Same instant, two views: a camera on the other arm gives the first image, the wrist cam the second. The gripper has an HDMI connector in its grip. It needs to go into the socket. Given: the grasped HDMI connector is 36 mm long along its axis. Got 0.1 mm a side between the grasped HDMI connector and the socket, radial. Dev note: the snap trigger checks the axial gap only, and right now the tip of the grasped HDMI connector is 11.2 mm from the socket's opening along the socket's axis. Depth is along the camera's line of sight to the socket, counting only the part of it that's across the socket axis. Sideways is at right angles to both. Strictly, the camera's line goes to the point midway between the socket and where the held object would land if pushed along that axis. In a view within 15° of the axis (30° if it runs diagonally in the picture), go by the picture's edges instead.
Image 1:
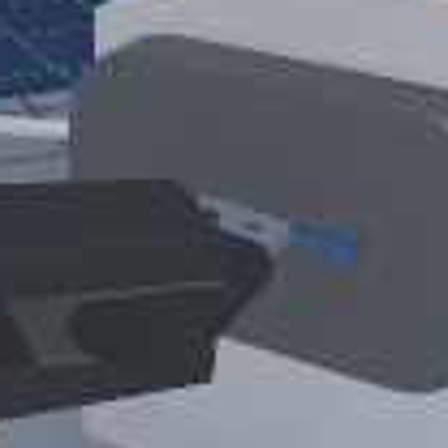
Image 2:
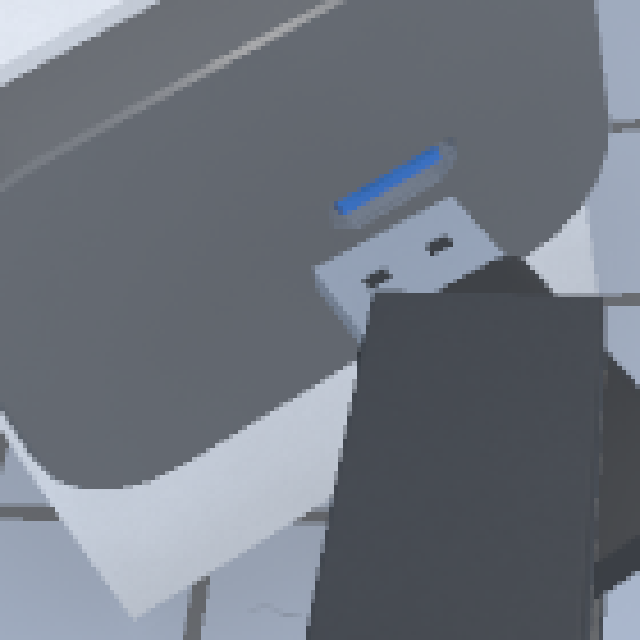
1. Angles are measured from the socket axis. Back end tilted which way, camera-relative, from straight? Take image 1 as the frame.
Away from the camera.
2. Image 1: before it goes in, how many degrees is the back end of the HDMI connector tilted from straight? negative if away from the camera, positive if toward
-3.4°
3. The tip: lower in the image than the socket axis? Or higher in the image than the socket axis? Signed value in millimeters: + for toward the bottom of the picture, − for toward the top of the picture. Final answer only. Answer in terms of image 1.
-9.2
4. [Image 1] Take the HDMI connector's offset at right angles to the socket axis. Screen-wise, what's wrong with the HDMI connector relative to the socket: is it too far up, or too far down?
It's too far up on the screen.
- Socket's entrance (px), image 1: (315, 244)
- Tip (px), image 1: (245, 220)
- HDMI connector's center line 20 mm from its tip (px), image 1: (179, 285)
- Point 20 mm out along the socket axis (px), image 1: (258, 299)
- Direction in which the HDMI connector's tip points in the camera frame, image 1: [0.57, -0.34, 0.75]
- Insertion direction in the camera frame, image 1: [0.56, -0.28, 0.78]
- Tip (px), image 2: (384, 246)
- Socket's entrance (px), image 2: (395, 187)
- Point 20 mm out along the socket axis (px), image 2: (512, 316)
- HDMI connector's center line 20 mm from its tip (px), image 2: (515, 404)
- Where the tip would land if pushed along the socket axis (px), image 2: (322, 174)
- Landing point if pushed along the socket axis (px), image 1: (277, 193)
